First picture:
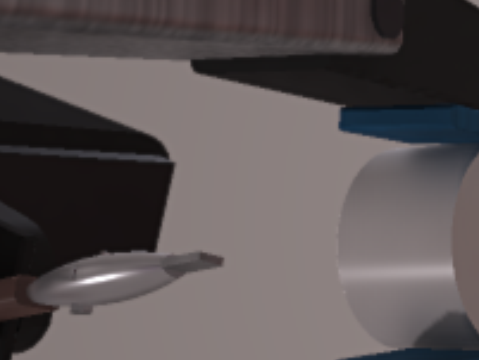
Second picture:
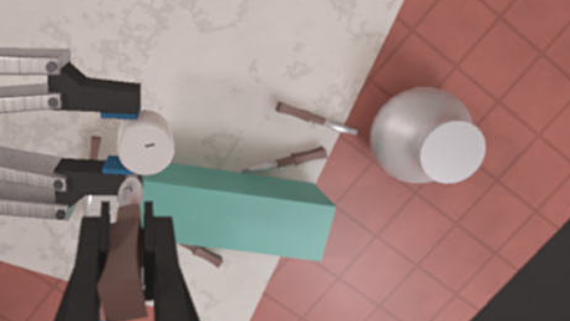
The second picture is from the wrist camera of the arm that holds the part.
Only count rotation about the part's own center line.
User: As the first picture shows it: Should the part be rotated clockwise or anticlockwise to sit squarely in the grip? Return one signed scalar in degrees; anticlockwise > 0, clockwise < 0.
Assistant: 13

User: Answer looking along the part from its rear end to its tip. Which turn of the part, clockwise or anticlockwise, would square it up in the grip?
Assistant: clockwise

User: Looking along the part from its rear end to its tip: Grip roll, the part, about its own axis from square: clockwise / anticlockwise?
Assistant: anticlockwise
